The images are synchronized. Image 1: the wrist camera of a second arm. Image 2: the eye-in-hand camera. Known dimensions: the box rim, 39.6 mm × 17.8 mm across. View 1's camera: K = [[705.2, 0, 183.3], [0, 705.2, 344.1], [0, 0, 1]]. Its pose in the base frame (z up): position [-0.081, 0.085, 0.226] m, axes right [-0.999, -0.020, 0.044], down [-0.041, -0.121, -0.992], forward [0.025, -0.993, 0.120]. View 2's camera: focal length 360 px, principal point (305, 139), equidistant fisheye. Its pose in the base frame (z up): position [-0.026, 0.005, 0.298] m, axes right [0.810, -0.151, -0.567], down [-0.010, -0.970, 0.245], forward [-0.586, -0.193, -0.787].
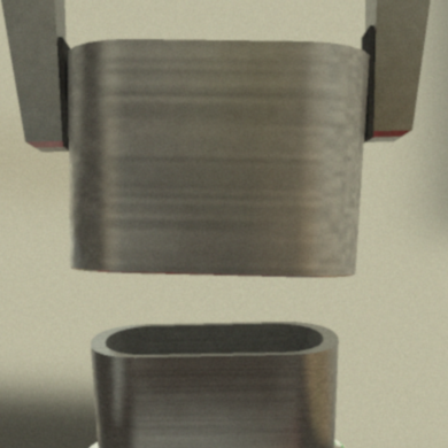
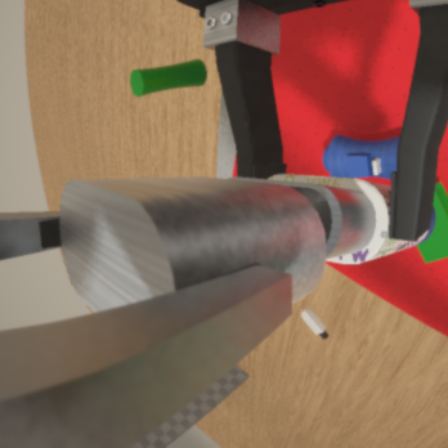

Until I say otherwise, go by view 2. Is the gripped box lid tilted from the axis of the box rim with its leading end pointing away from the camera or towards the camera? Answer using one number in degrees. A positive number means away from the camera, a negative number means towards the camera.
-3.9

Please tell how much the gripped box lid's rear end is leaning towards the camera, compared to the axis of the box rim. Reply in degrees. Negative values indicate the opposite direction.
-3.9

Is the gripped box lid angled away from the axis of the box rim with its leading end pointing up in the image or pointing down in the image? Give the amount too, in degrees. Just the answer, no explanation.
up, 7.8 degrees

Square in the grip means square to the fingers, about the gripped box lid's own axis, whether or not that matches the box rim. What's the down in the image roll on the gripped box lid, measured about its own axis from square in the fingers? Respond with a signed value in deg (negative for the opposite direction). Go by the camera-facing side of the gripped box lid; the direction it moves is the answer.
-0.2
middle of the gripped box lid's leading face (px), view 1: (211, 270)
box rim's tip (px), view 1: (213, 338)
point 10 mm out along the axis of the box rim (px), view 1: (212, 277)
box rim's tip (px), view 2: (267, 216)
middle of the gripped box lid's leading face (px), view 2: (237, 234)
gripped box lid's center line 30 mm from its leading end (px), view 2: (111, 257)
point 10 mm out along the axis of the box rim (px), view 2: (239, 215)
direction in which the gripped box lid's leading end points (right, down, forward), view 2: [0.57, 0.04, 0.82]
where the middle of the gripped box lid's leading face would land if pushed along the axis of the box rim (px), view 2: (266, 233)
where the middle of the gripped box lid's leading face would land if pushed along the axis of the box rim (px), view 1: (212, 330)

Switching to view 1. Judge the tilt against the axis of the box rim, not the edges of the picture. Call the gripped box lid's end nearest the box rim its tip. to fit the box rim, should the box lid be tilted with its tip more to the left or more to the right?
right

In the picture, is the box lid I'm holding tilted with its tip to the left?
Yes
